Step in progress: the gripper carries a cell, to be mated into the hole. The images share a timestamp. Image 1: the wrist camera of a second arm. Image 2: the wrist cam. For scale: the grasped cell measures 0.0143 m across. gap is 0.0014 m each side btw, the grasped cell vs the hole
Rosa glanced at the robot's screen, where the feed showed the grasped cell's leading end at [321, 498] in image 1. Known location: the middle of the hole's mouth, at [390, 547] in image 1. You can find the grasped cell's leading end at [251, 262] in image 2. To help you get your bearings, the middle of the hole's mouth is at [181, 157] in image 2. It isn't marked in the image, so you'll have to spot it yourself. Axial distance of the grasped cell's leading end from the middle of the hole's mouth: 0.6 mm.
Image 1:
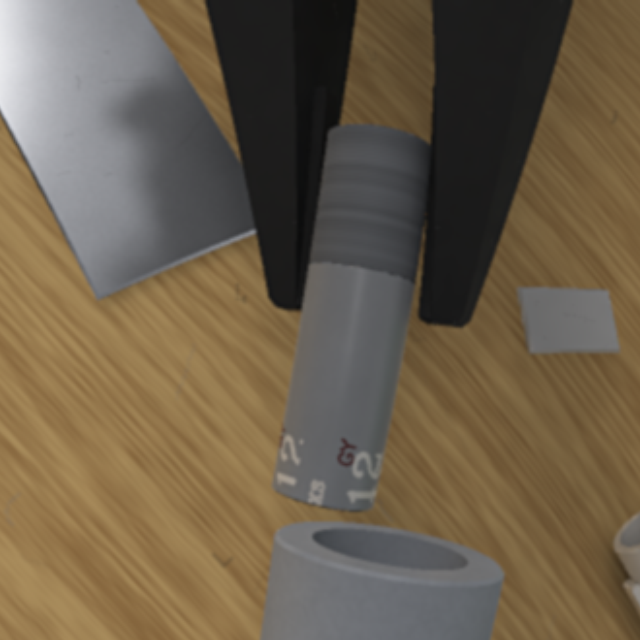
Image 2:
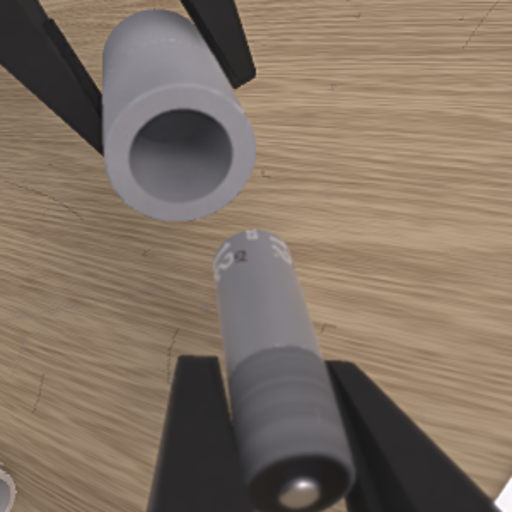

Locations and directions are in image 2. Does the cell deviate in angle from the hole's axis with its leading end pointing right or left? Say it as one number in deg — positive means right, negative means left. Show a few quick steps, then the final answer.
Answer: Leading end at [251, 262]
50 mm back along its center line: [298, 488]
If it were straight, that would be at [324, 489]
The difference has a component of 24.9 px left
At about 8.16 px/mm, that's 24.9 / 8.16 = 3.1 mm
Its rear end leans asin(3.1 / 50) = 4° that way, so its leading end points right
Answer: +4
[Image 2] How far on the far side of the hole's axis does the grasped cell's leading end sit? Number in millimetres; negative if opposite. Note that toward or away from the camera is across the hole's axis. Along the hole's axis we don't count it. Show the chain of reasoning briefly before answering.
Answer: Image 2: leading end at [251, 262], hole at [181, 157]
Image 1: leading end at [321, 498], hole at [390, 547]
Let g be the gap along the axis, d the offset away from image 2's camera, and s the offset to the right in image 2
s ≈ 6.1 mm
In image 2 it looks 21.4 mm out along the axis: 0.44 g + 0.89 d - 0.06 s = 21.4
In image 1 it looks 5.1 mm out along the axis: 0.98 g + 0.2 d - 0.04 s = 5.1
Solving: g = 0.5 mm, d = 24.2 mm
Answer: +24.2
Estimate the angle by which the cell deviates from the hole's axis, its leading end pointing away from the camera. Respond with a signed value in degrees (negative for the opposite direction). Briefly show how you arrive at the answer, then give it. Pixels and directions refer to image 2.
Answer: If it were straight, the cell would be seen about 37° from end-on
It's seen about 35° from end-on
Its rear end leans 37 - 35 = 2° towards the camera, so its leading end points away from the camera
Answer: +2
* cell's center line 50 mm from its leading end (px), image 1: [381, 140]
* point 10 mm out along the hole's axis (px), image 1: [404, 454]
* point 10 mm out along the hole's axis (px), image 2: [188, 186]
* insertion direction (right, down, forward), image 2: [-0.03, -0.49, 0.87]
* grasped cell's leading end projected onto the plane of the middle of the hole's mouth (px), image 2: [251, 260]
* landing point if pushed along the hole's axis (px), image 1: [321, 502]
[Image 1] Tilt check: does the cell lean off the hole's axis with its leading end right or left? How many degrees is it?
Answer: left, 4 degrees
